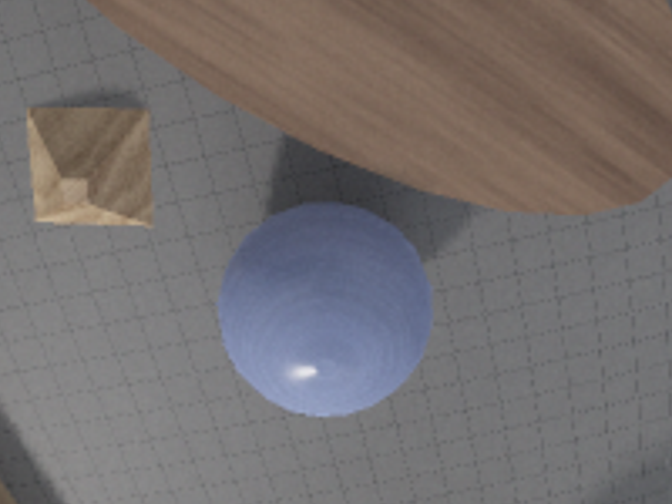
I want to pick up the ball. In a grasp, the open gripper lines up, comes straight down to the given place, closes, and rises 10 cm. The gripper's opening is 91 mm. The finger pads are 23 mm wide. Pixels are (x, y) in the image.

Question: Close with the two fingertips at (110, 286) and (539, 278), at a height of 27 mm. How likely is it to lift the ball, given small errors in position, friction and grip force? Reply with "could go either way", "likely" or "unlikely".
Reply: likely
